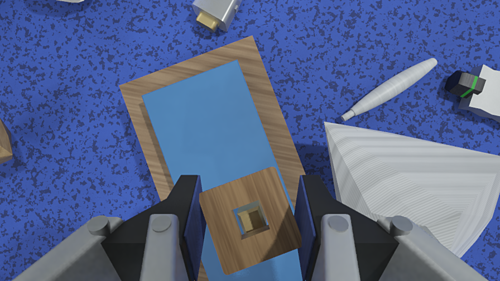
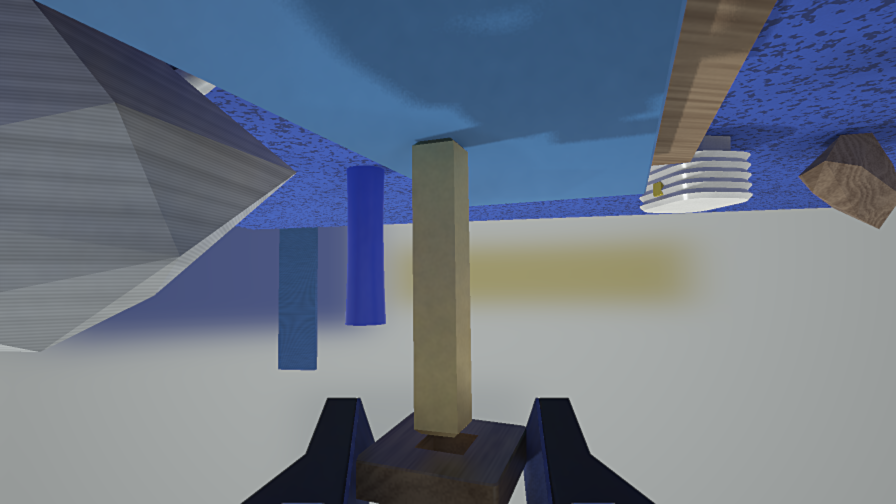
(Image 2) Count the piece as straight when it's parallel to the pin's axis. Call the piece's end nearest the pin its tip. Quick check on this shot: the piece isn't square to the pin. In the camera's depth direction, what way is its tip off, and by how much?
Toward the camera, 4°
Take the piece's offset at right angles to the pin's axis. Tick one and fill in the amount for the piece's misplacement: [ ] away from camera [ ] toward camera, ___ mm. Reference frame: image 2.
Away from camera, 2.6 mm
